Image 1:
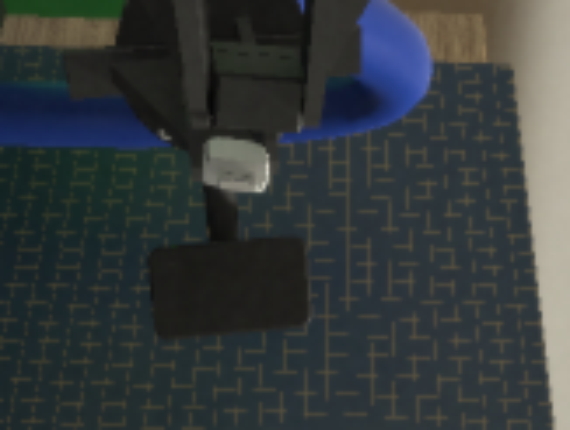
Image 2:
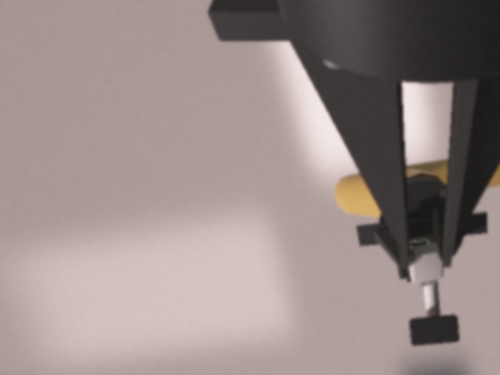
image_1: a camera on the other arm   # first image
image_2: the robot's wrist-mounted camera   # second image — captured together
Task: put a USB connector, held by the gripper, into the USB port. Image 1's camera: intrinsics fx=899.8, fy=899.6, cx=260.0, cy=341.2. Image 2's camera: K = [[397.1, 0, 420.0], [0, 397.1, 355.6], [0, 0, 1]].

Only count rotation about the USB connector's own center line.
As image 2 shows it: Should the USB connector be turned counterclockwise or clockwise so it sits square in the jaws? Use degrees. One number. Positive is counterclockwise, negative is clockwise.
-12

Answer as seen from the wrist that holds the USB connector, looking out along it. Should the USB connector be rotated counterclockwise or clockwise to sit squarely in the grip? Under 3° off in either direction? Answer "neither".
Clockwise

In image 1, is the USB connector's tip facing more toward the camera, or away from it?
Toward
